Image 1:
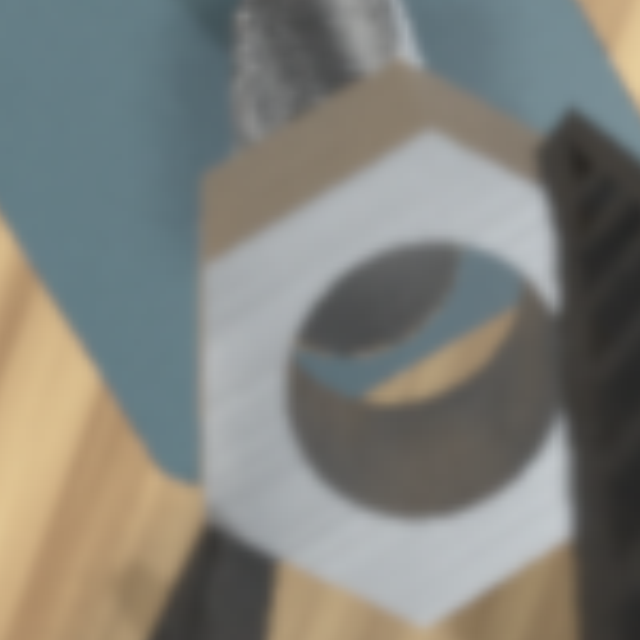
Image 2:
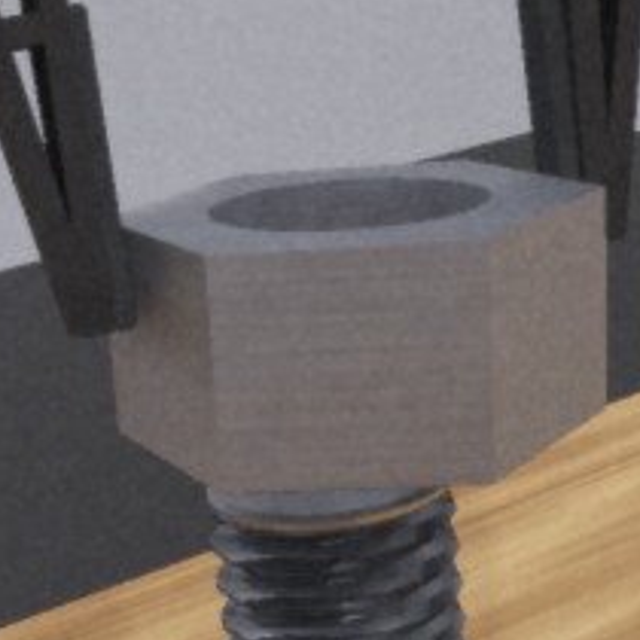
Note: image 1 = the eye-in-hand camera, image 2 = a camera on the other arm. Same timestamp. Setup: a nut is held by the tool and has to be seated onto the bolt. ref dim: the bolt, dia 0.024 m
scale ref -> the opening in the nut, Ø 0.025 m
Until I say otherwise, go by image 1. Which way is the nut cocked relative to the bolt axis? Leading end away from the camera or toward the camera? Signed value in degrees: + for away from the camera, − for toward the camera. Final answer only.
2
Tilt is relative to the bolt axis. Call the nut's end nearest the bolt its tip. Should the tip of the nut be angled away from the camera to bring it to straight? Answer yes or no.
no
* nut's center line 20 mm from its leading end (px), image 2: (347, 207)
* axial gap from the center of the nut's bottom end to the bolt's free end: 5.4 mm
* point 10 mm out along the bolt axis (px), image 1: (358, 298)
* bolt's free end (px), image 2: (326, 473)
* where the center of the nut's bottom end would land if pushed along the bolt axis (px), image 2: (363, 478)
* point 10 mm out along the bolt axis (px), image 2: (316, 371)
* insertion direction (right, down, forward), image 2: [0.14, 0.94, 0.32]
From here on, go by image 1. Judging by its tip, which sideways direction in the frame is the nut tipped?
Left
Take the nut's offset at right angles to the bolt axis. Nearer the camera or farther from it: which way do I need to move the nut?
Nearer the camera.
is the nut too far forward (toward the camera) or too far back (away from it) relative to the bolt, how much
too far back, 1.1 mm
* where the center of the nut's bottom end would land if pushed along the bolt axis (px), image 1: (392, 253)
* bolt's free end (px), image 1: (351, 250)
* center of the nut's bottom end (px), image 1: (397, 278)
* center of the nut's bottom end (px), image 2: (357, 423)
